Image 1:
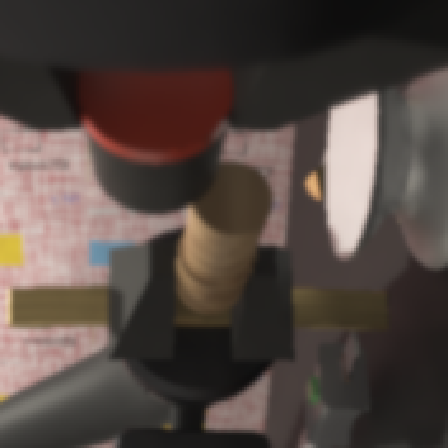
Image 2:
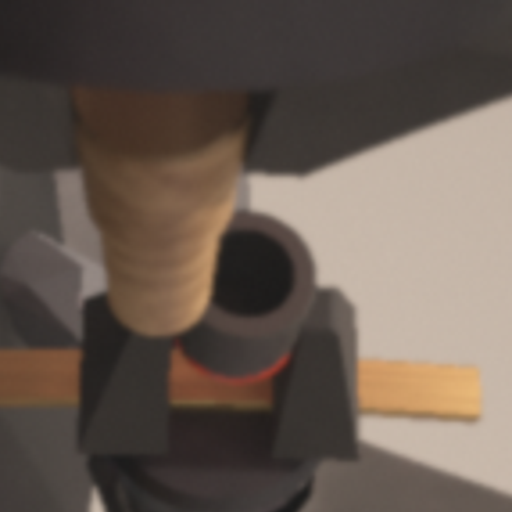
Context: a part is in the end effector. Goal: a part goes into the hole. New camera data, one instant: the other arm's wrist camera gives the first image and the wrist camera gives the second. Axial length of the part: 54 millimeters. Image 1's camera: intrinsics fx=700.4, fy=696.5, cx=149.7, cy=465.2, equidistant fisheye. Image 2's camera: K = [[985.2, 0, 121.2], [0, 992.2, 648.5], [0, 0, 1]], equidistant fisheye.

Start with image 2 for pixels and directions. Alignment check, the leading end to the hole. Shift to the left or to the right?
Right
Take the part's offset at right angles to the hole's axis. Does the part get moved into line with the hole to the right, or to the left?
right
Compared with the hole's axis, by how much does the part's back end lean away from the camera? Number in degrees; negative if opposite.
-1
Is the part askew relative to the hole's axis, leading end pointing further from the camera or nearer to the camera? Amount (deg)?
1° further
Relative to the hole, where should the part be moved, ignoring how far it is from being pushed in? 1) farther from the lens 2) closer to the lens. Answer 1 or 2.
1
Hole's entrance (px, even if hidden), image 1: (155, 158)
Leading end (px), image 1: (232, 197)
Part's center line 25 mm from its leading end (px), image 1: (219, 243)
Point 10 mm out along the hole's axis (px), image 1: (155, 181)
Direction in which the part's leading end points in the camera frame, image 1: [-0.01, -0.02, -1.00]
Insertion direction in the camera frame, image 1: [-0.01, -0.01, -1.00]
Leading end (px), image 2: (158, 288)
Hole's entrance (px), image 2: (246, 272)
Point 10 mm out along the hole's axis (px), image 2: (253, 245)
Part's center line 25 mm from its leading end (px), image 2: (159, 215)
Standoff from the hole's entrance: 5.1 mm
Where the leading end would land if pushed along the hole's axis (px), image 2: (157, 300)
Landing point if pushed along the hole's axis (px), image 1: (235, 185)
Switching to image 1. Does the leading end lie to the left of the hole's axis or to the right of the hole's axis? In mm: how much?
13.8 mm right
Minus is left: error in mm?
13.8 mm
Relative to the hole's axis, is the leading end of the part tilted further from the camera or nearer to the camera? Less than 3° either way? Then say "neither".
neither
